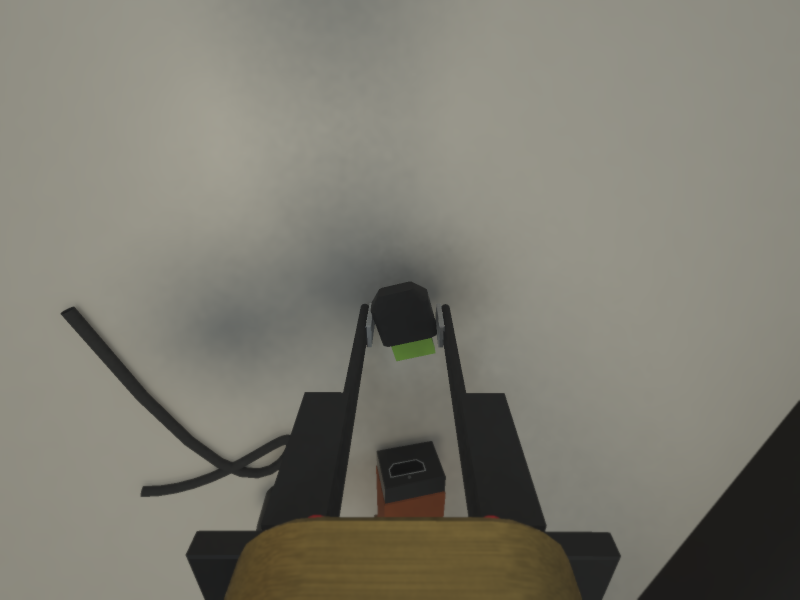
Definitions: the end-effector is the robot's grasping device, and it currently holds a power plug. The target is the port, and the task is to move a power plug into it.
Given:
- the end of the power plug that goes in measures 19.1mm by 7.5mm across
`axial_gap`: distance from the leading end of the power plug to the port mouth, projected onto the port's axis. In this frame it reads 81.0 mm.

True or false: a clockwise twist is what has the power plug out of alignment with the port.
True
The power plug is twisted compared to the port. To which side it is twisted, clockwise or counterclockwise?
Clockwise
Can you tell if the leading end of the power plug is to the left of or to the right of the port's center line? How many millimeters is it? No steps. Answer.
Right, 3.3 mm
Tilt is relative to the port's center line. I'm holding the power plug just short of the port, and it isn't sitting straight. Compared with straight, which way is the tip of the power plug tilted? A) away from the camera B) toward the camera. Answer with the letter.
A
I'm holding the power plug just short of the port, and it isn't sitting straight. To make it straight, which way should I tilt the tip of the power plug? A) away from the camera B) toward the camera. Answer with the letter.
B
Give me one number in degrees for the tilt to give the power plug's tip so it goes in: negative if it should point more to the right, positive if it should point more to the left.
+15°
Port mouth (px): (406, 467)
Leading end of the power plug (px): (415, 352)
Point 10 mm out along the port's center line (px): (406, 455)
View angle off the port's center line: 39°
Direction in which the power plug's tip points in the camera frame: [0.25, 0.83, 0.50]
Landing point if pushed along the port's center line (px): (412, 468)
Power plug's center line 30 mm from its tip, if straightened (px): (417, 297)
